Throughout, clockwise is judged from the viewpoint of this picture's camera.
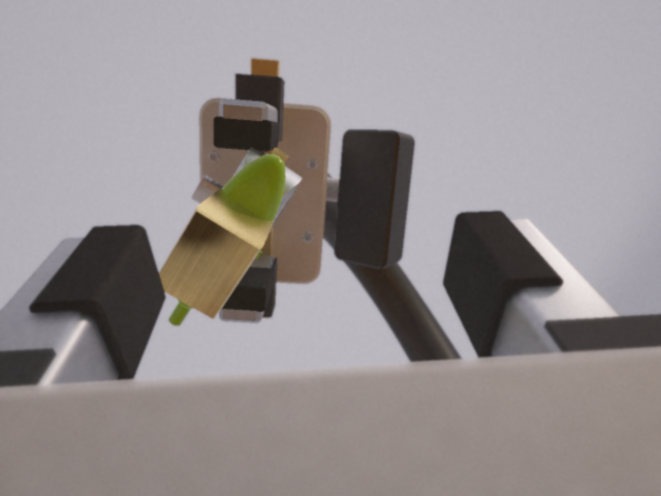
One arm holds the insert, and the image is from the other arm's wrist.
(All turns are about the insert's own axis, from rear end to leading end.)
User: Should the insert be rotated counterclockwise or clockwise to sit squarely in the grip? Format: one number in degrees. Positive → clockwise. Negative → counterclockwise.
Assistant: -30
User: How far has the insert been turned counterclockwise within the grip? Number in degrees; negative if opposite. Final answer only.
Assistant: -30
